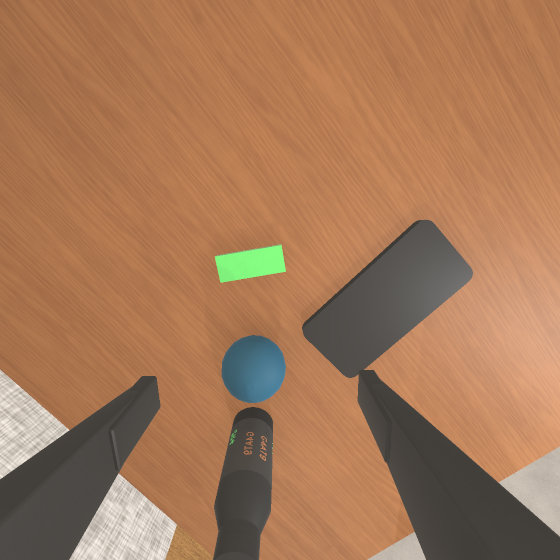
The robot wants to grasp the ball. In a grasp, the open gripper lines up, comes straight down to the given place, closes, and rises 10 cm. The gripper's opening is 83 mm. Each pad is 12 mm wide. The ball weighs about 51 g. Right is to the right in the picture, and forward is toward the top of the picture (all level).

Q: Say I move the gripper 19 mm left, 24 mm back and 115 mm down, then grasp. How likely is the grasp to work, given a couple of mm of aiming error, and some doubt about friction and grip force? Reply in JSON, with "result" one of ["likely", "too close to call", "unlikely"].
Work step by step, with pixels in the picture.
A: Open fingertips: (200, 333) and (294, 331)
Their height above the table: 16 mm
Way in: clear.
The fingers overlap it by 27 mm from their tips.
They meet a corner or a slope.
That's too steep for friction to hold.
Answer: {"result": "unlikely"}
